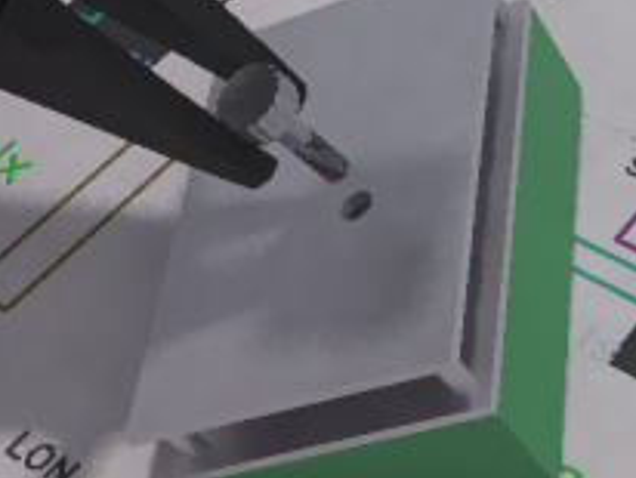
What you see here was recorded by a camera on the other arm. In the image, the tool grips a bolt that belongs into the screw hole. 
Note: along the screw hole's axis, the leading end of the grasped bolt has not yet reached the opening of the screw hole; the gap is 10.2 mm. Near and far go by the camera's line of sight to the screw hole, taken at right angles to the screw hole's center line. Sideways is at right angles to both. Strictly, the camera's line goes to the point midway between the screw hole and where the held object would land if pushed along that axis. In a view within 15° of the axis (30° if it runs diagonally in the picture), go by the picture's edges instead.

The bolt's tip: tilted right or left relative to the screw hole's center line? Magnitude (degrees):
Right, 9°
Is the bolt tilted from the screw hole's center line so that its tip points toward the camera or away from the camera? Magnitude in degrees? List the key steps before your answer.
Tip at (338,170)
20 mm back along its center line: (274,118)
If it were straight, that would be at (281,100)
The difference has a component of 7.9 px toward the camera
At about 3.01 px/mm, that's 7.9 / 3.01 = 2.6 mm
Its back end leans asin(2.6 / 20) = 7° that way, so its tip points away from the camera
Answer: Away, 7°
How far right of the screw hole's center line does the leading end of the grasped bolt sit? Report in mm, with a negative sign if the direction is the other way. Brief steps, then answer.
Tip at (338,170), screw hole at (356,205)
Gap along the axis ≈ 10.2 mm
Pushed straight in, it lands at (365,203)
Its miss has a component of 7.8 px right
Scale that way ≈ 5.01 px/mm
Offset = 7.8 / 5.01 = 1.6 mm
Answer: 1.6
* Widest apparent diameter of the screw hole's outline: 37 px
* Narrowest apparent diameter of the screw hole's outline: 23 px
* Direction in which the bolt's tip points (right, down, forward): [0.47, 0.34, 0.82]
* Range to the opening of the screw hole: 32.0 cm
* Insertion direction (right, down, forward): [0.42, 0.52, 0.74]
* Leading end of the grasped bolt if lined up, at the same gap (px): (329,172)
